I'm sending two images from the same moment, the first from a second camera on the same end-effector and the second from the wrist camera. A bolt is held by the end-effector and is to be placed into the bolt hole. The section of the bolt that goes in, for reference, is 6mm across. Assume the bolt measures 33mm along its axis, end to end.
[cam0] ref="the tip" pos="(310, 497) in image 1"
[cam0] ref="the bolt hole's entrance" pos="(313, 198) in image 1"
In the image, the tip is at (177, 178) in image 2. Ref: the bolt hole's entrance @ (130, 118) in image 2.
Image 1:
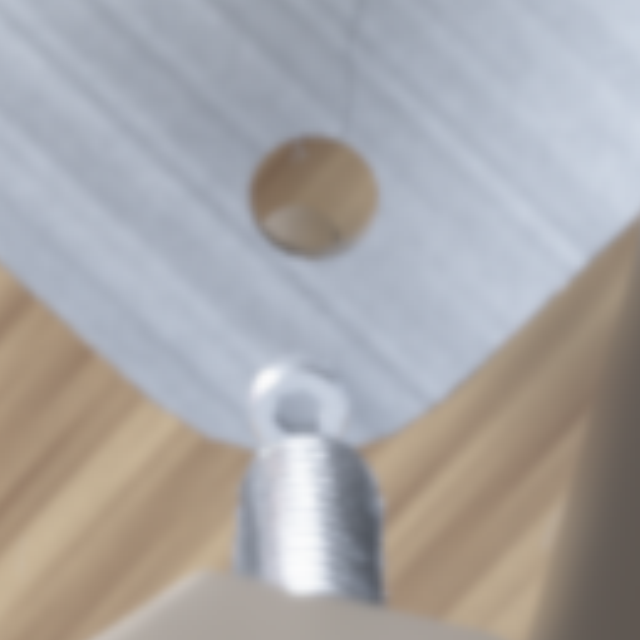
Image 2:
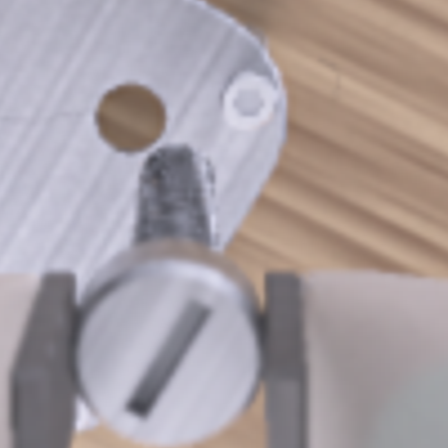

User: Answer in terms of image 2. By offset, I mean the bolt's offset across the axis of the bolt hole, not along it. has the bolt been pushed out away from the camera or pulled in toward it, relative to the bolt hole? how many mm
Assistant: pulled in toward the camera, 1.7 mm
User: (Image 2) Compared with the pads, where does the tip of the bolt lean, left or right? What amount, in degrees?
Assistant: 1° left
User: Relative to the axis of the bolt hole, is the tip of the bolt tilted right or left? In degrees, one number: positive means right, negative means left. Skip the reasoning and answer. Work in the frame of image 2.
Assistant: -1
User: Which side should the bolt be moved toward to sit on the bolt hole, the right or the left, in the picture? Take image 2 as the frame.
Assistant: left
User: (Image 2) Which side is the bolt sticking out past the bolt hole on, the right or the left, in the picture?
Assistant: right
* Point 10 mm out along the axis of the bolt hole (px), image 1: (315, 278)
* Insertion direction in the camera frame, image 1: [0.02, -0.17, 0.98]
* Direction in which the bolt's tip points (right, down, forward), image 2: [-0.03, -0.17, 0.99]
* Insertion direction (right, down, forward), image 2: [-0.01, -0.15, 0.99]
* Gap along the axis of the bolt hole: 0.0208 m
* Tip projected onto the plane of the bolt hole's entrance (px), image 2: (184, 108)
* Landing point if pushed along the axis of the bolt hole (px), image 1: (308, 290)
